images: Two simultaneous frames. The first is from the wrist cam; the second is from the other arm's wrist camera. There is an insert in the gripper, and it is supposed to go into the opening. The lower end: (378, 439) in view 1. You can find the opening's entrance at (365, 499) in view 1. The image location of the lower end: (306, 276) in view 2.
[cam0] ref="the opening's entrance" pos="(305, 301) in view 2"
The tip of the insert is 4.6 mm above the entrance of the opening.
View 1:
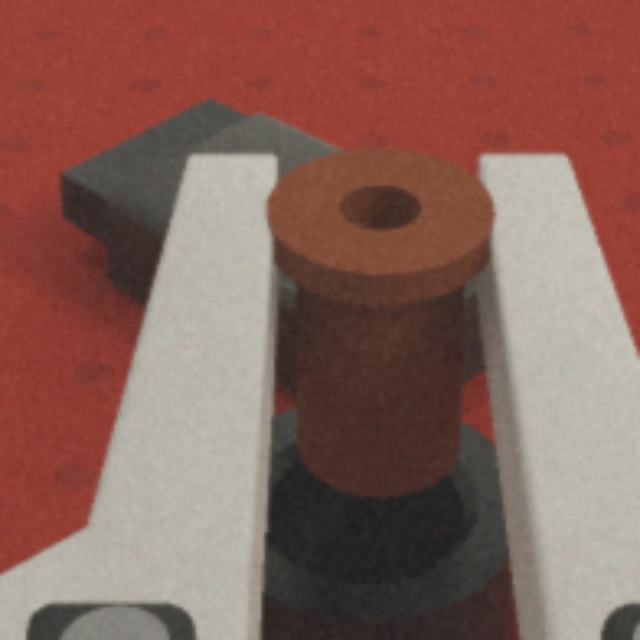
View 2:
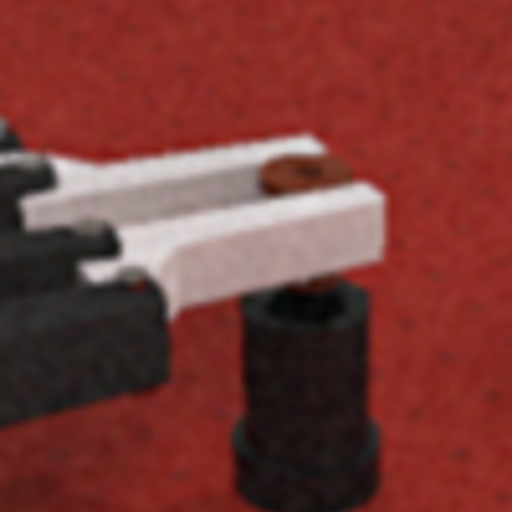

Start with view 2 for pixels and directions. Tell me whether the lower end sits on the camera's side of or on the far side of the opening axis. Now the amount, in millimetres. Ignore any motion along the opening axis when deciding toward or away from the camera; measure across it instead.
camera's side, 1 mm

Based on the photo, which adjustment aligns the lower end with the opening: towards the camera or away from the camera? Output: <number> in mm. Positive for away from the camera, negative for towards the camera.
+1

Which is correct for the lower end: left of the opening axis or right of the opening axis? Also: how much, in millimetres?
0 mm
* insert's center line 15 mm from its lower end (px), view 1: (380, 228)
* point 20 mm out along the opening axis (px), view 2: (303, 176)
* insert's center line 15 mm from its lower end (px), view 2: (305, 181)
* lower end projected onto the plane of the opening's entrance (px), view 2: (306, 303)
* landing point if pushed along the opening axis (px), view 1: (378, 501)
